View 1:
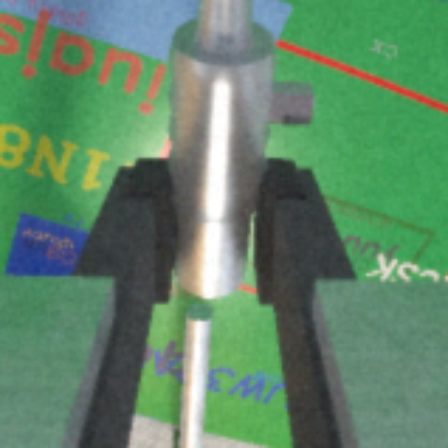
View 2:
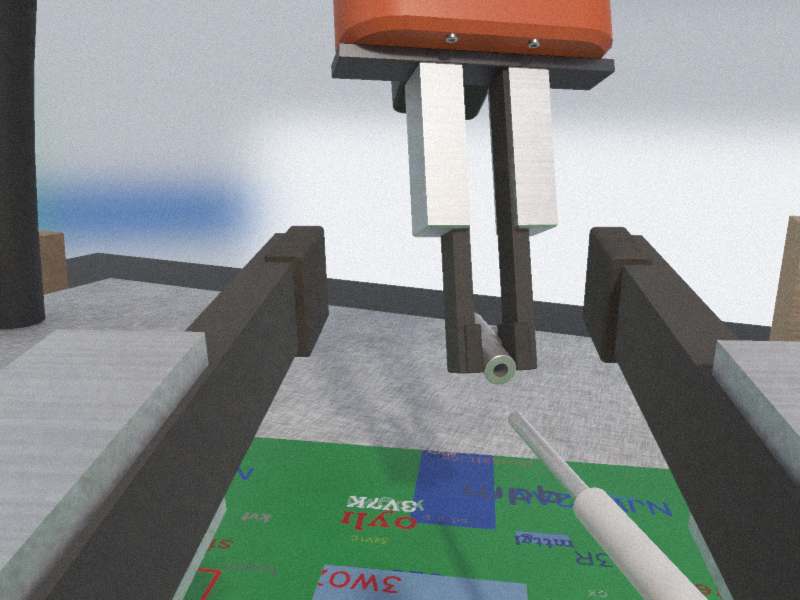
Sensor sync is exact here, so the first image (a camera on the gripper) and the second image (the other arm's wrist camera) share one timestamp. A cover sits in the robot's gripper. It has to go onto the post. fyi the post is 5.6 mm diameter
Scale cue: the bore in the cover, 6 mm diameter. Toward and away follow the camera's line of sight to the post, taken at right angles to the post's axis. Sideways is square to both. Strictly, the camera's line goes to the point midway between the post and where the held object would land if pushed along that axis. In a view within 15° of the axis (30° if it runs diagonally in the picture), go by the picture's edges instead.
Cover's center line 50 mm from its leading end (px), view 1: (224,20)
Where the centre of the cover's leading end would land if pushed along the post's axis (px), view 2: (520,389)
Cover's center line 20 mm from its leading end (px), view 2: (484,349)
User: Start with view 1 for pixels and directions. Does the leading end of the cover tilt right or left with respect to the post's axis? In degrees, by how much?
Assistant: 0 degrees
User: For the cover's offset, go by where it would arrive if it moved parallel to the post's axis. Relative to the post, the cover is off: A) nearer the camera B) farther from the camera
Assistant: A
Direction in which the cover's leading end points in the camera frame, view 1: [0.01, 0.71, 0.70]
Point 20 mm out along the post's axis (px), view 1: (204,236)
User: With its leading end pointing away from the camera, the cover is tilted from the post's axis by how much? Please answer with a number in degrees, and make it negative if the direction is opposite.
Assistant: 6
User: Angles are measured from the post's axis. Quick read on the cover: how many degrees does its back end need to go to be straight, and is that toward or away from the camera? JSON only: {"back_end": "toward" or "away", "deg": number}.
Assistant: {"back_end": "away", "deg": 6}
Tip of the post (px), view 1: (199,312)
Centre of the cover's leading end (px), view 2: (500,370)
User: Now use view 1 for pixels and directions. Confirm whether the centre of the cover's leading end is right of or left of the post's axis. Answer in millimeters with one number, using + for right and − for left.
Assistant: 1
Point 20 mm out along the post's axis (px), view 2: (496,398)
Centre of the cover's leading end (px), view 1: (210,271)
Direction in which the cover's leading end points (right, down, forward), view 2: [0.20, 0.34, -0.92]
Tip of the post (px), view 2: (514,418)
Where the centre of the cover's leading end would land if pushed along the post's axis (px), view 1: (204,352)
